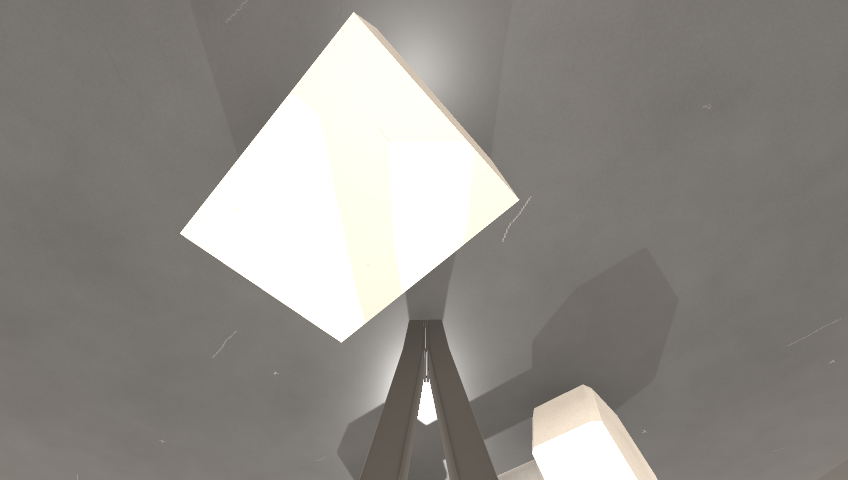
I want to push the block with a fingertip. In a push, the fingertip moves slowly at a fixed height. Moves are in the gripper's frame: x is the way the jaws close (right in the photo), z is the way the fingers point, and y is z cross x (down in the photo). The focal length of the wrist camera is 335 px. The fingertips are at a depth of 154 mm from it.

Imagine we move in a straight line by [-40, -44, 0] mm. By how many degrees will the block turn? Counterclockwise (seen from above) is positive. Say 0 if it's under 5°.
-27
